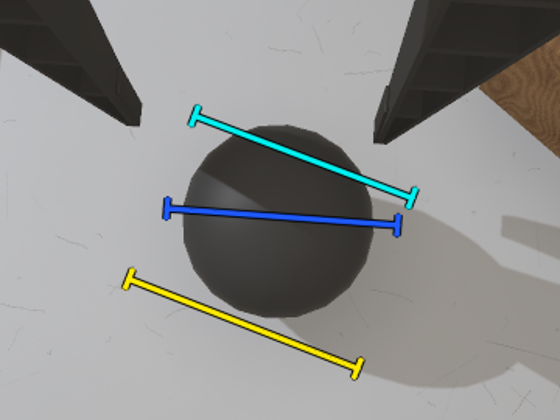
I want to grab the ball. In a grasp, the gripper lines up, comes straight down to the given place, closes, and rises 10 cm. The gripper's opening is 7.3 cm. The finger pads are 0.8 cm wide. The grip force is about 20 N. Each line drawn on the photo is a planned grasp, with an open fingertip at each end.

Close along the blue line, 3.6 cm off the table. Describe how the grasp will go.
It's held firmly, and lifts cleanly.
